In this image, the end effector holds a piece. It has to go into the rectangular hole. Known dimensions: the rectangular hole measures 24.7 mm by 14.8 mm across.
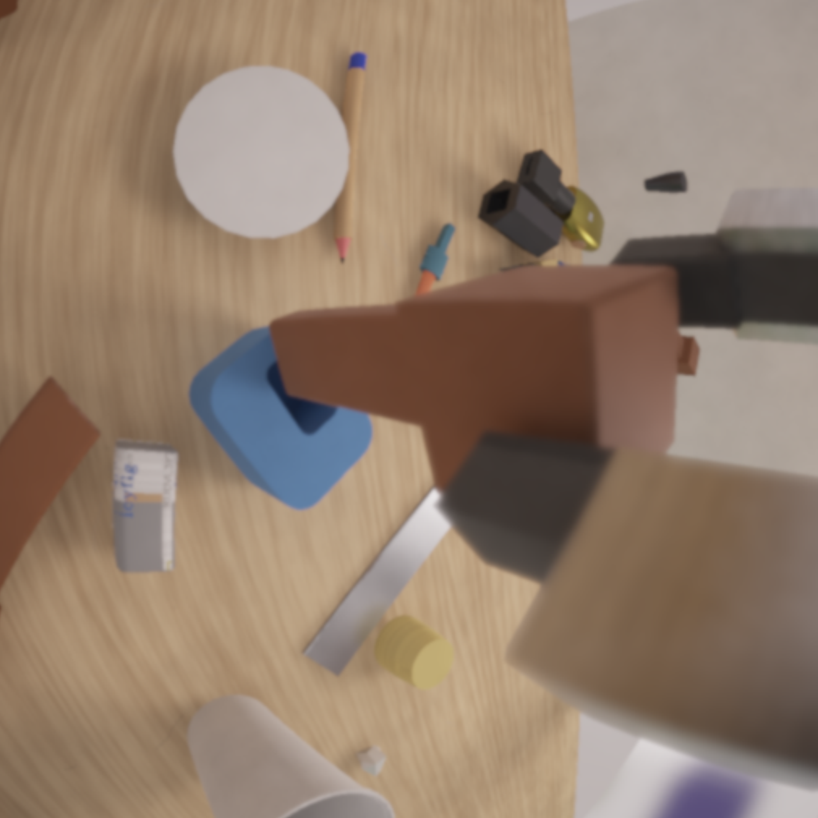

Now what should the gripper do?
Swing the piece's rear end 3 deg up in the image and 2 deg towards the camera, pivoting on its tip. Twist it 16 deg counterclockwise, as seen from its rear end. Move the piece 10.8 mm down in the image and 4.8 mm away from the camera. Then guide it straight in.

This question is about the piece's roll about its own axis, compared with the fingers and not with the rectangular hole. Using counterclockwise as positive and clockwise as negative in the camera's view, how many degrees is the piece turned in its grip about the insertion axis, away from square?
-22°

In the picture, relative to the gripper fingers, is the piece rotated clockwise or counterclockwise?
It's rotated clockwise.

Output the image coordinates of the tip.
(295,352)

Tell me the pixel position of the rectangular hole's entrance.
(303,391)

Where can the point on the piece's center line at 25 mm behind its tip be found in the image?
(342,356)

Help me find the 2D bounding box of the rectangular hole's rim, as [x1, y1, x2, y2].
[267, 346, 337, 435]

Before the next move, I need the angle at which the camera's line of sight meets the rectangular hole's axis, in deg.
26

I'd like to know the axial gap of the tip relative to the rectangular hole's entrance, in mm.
4.0

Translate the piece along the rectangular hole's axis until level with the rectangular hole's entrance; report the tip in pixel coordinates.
(290,353)
